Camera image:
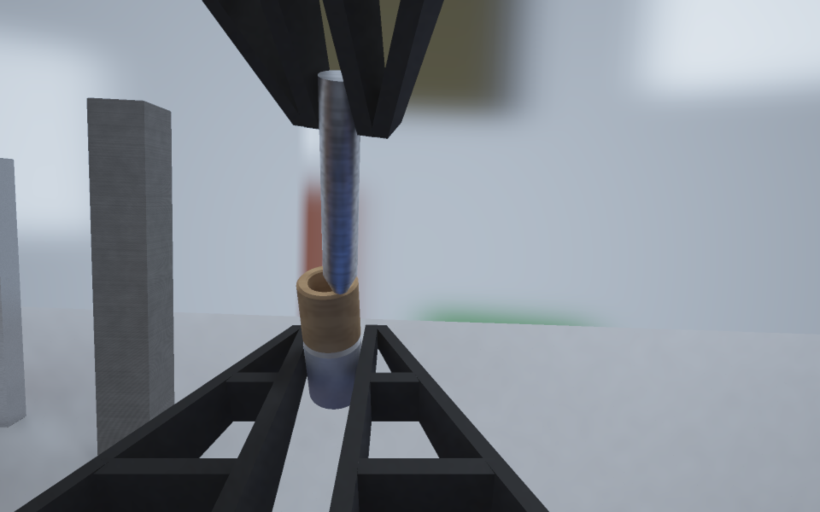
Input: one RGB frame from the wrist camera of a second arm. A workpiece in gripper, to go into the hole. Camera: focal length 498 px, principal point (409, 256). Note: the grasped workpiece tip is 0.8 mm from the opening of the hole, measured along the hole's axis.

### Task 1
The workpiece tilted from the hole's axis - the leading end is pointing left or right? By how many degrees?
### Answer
left, 3°
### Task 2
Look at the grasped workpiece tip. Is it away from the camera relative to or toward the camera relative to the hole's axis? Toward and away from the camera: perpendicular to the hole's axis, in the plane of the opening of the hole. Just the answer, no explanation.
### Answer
toward
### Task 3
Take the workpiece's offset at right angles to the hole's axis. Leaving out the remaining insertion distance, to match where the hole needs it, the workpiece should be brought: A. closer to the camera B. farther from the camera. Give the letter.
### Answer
B
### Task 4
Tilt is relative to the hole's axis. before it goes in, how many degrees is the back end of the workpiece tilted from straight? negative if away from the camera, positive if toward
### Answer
+4°
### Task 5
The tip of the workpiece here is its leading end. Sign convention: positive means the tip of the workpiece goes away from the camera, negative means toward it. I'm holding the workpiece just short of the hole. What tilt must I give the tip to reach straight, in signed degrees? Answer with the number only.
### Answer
-4
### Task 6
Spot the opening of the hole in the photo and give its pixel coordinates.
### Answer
(327, 280)
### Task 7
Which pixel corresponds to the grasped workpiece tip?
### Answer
(340, 289)
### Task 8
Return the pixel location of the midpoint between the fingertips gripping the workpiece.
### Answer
(346, 123)
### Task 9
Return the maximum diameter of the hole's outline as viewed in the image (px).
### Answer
40 px
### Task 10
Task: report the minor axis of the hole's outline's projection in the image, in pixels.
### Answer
21 px
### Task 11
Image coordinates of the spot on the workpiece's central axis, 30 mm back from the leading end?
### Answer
(339, 79)
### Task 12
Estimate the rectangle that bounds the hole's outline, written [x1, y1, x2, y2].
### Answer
[307, 269, 347, 291]
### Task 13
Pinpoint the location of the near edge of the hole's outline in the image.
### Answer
(327, 290)
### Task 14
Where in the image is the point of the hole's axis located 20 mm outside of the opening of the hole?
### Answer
(316, 154)
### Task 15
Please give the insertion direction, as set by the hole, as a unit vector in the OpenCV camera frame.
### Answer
[-0.01, 0.87, 0.50]
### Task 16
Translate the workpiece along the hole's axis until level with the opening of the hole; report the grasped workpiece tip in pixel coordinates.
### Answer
(340, 294)
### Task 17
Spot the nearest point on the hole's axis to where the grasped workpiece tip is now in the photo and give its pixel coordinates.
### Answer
(326, 275)
